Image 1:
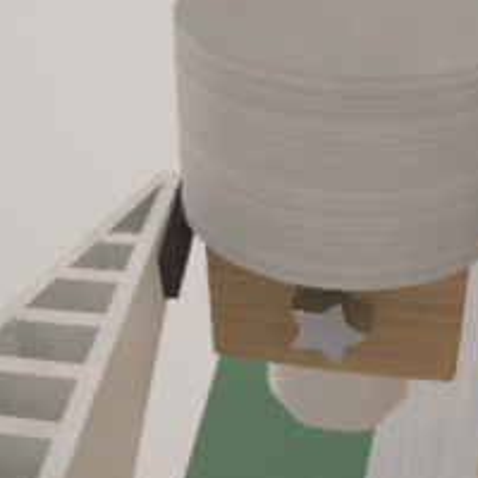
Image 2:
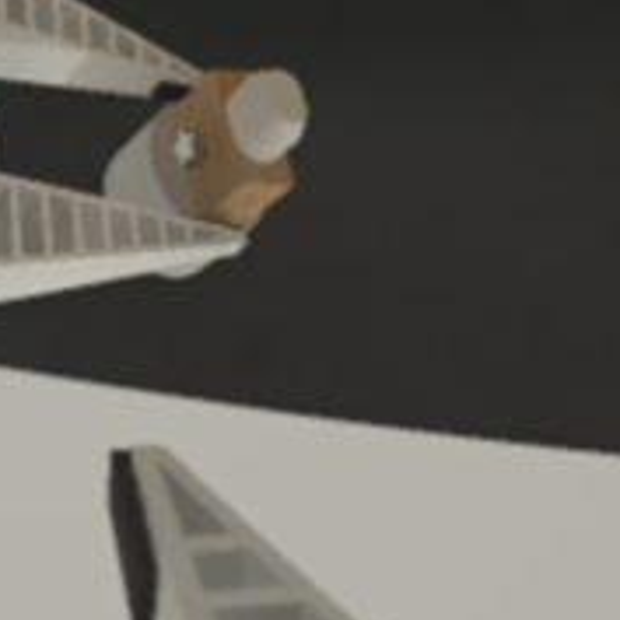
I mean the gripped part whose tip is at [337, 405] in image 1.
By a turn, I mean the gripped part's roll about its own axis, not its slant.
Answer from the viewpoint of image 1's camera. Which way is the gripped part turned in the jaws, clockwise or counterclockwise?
clockwise
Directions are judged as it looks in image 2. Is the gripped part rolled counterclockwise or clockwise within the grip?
counterclockwise
